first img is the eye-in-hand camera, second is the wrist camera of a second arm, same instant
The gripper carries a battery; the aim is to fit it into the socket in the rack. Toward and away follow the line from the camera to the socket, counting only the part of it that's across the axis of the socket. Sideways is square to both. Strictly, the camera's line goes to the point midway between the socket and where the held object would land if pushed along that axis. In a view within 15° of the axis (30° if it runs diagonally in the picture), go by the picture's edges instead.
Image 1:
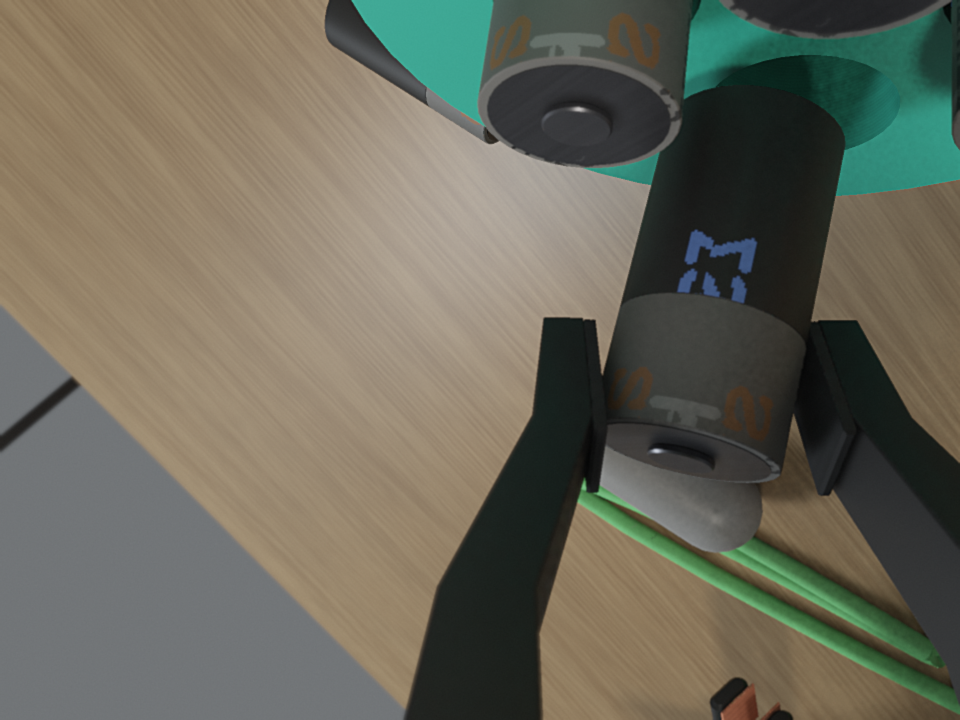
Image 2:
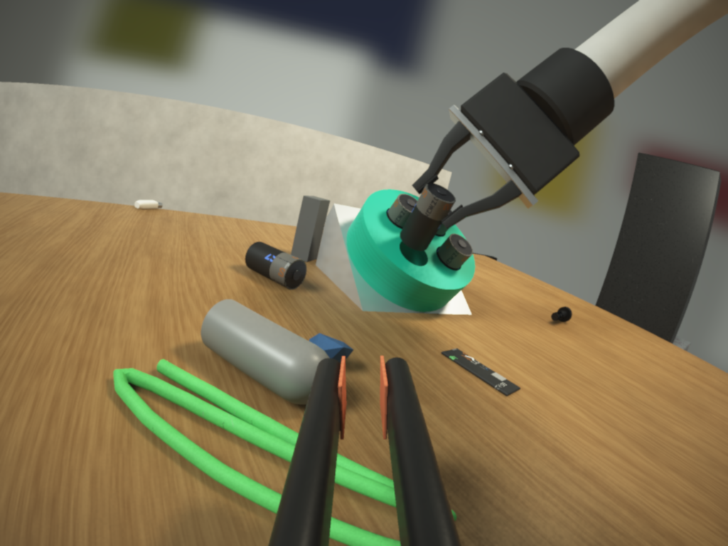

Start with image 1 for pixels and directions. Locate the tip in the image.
(754, 136)

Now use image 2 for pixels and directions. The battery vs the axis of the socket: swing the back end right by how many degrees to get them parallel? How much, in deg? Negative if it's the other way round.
8

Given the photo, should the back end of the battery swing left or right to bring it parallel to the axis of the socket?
Right

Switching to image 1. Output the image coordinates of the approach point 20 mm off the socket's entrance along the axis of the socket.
(793, 229)

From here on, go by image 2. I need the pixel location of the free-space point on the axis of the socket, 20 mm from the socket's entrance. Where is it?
(426, 237)

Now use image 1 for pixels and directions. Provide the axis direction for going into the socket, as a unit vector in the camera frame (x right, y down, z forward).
[0.14, -0.95, 0.28]

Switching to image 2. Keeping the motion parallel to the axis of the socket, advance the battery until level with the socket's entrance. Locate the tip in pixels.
(409, 245)

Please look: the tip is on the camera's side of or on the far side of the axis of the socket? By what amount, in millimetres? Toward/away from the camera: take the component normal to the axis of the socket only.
Far side, 3.7 mm

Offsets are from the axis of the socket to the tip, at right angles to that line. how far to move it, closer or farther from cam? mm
closer, 3.7 mm

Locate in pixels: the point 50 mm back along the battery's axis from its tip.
(441, 192)

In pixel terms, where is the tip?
(413, 240)

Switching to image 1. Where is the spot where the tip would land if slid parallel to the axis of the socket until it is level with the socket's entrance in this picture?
(756, 96)

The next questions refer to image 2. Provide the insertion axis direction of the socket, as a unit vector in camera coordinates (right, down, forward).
[-0.44, 0.61, 0.66]

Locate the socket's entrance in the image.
(413, 252)

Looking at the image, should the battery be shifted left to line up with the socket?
No

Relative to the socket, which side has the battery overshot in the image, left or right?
Left

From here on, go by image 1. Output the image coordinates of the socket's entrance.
(799, 110)

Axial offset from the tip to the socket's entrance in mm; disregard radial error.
6.8 mm

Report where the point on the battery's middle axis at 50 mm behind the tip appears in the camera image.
(682, 453)

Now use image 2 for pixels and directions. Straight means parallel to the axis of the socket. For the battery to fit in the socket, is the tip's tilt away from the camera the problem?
No

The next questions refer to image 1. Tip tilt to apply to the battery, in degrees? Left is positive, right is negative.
+8°

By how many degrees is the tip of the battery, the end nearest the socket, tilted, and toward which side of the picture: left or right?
8° to the right
